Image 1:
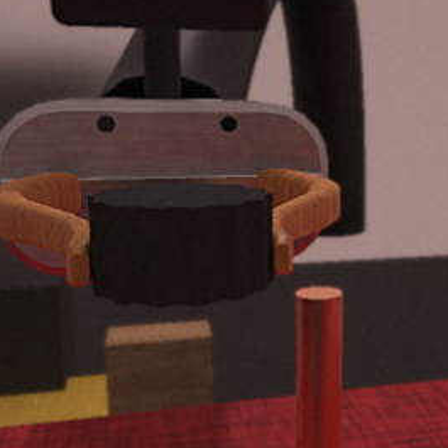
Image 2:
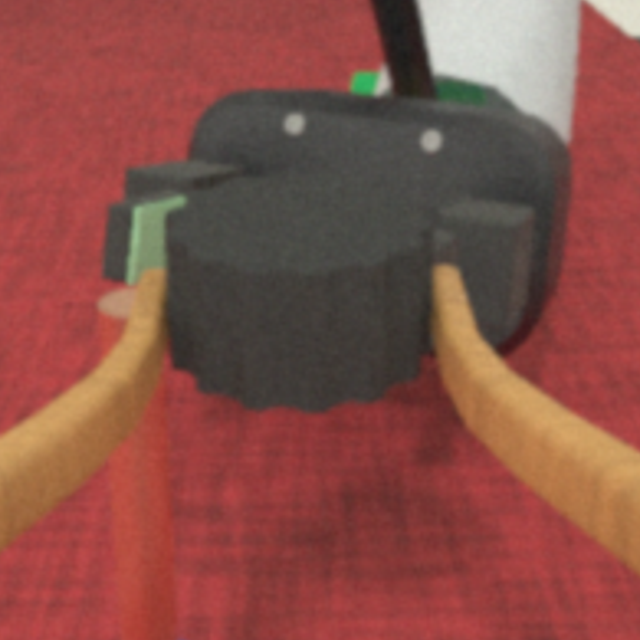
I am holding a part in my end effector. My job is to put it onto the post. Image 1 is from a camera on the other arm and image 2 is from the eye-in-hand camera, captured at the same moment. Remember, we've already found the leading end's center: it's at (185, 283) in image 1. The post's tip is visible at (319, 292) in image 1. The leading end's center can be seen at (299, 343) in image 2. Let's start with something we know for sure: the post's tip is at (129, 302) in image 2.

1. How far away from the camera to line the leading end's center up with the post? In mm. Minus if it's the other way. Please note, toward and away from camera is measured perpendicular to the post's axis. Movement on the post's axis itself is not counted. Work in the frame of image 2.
+14

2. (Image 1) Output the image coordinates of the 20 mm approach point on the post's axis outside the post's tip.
(319, 179)

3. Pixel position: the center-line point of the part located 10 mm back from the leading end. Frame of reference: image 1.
(183, 228)

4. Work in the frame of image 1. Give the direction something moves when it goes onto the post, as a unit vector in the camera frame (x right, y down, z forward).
[-0.02, 0.99, 0.16]

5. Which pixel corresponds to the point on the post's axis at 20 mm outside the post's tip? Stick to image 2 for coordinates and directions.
(120, 157)

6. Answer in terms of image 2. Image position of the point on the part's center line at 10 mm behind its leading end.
(298, 266)

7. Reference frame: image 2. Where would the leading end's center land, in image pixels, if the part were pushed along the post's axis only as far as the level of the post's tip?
(299, 344)

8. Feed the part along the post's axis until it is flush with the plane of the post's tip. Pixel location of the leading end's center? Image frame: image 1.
(185, 284)
